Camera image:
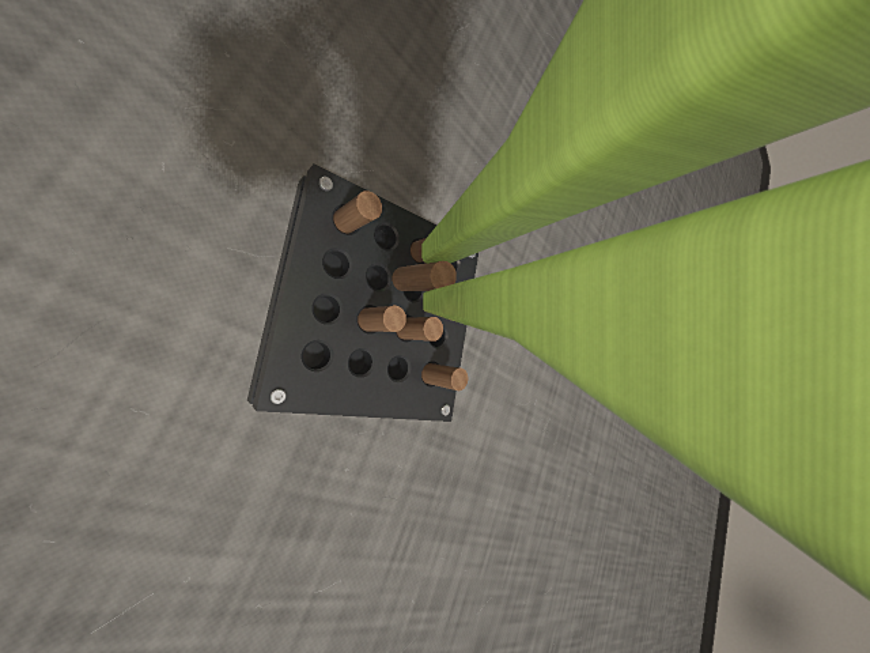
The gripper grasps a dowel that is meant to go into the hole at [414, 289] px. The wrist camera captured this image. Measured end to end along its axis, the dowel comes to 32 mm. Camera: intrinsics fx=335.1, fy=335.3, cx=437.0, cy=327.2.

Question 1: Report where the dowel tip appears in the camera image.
[403, 279]
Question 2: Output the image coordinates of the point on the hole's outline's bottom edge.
[416, 300]
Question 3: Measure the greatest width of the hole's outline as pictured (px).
23 px
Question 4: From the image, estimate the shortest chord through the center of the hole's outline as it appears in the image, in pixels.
19 px
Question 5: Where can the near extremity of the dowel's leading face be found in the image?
[392, 280]
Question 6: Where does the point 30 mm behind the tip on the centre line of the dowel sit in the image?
[440, 276]
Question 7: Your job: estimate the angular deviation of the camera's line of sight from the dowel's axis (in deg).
23.5°
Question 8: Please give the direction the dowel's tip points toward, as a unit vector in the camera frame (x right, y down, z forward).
[-0.49, -0.10, 0.87]
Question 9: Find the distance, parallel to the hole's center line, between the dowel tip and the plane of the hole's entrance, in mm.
10.4 mm
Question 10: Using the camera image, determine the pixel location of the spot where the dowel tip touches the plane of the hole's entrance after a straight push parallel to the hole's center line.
[390, 281]
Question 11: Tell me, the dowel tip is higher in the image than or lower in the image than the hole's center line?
Higher
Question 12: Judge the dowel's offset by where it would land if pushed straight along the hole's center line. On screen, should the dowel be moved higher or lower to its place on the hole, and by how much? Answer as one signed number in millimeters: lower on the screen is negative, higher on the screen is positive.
-5.0 mm
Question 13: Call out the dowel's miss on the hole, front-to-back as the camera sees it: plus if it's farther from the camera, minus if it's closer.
-11.2 mm
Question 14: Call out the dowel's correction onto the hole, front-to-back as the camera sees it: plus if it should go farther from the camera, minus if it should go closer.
+11.2 mm
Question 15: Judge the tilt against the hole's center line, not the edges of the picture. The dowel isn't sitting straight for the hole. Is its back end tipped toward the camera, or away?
Toward
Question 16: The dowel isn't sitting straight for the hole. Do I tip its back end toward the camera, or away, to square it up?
Away
